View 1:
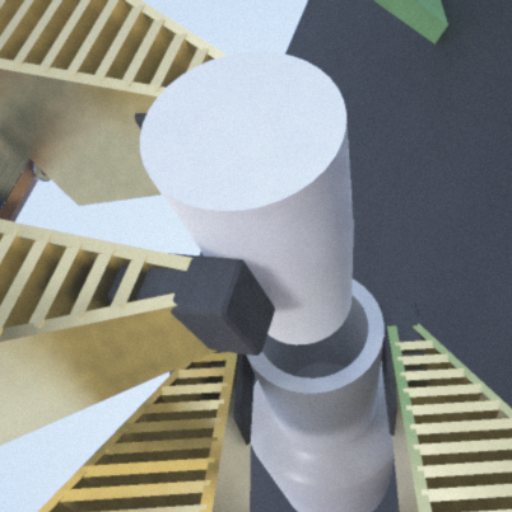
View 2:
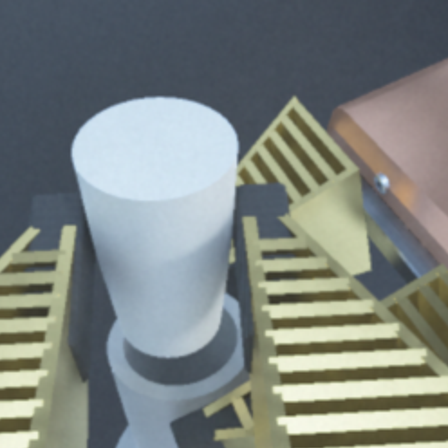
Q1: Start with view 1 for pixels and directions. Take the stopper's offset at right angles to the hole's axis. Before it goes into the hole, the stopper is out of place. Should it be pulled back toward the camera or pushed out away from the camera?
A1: Pulled back
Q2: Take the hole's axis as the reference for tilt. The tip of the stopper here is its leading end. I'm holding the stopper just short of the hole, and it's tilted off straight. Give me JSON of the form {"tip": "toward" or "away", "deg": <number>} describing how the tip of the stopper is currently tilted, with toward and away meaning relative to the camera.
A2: {"tip": "away", "deg": 3}
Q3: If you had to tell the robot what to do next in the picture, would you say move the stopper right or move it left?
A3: I'd say move it right.
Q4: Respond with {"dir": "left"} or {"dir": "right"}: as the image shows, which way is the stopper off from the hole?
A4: {"dir": "left"}
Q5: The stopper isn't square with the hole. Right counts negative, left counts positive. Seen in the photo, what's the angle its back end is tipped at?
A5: 5°
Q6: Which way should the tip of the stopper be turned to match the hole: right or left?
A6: Left
